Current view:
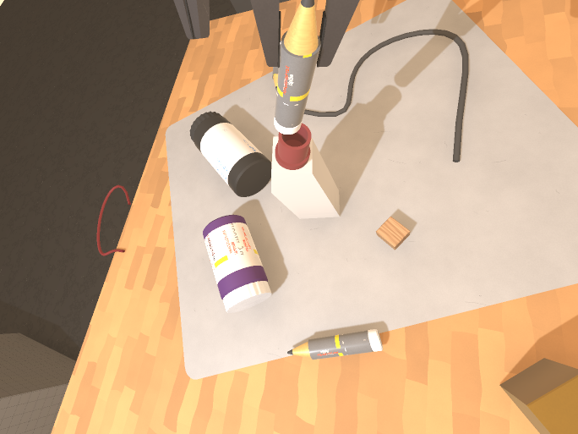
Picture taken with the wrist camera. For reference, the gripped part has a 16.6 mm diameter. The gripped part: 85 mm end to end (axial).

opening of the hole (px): [294, 135]
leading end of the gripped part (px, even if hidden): [287, 123]
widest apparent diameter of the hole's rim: 26 px
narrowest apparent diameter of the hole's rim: 23 px
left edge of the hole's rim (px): [281, 133]
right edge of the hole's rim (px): [308, 136]
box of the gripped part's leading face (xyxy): [275, 113, 299, 134]
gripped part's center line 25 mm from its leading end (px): [291, 98]
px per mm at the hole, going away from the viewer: 1.3
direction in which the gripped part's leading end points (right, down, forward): [-0.01, 0.36, 0.93]
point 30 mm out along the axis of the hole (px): [298, 107]
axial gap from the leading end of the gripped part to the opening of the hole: 16.5 mm
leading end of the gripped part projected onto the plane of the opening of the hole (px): [286, 137]

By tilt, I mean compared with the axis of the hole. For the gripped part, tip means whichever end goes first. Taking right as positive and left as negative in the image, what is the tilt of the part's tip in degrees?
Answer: -2°

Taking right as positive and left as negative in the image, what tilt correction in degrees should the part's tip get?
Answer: 2°

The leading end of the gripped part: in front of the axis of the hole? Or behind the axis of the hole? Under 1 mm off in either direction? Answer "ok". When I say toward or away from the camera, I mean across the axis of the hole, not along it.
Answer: in front
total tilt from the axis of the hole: 3 deg
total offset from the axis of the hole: 6.2 mm
